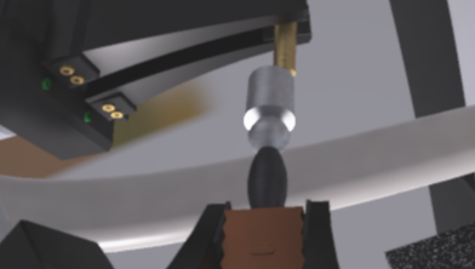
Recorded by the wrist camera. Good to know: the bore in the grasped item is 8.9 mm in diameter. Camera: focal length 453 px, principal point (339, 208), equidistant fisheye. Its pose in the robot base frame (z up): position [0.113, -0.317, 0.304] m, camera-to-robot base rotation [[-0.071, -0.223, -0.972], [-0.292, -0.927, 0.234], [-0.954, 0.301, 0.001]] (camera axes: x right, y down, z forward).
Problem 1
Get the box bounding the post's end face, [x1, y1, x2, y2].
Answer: [272, 67, 295, 78]

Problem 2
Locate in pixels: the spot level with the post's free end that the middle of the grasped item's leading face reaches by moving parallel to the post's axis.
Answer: (271, 72)

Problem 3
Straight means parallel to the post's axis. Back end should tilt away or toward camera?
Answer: away

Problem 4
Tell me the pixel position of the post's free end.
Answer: (284, 73)

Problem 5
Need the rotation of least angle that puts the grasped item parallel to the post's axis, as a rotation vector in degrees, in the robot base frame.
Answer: [-4, -4, -16]

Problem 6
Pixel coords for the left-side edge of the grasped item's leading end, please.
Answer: (248, 81)

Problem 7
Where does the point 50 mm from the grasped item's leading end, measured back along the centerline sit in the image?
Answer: (267, 196)

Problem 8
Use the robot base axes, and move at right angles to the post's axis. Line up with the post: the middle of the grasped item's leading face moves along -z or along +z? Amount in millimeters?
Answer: -z, 4.2 mm

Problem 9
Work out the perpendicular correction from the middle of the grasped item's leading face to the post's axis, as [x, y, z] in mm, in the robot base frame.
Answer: [-1.2, -1.2, -4.2]

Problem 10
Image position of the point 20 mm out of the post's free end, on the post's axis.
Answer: (282, 121)

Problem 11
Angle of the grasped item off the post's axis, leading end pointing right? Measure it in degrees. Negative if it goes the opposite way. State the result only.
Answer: 0

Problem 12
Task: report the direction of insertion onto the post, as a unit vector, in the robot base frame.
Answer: [0.00, 0.96, -0.27]

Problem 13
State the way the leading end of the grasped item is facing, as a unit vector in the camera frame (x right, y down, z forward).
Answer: [-0.06, -0.87, 0.49]

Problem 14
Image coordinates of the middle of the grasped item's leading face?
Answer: (271, 81)

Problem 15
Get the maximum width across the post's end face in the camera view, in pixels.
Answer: 23 px

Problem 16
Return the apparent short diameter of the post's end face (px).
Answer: 11 px
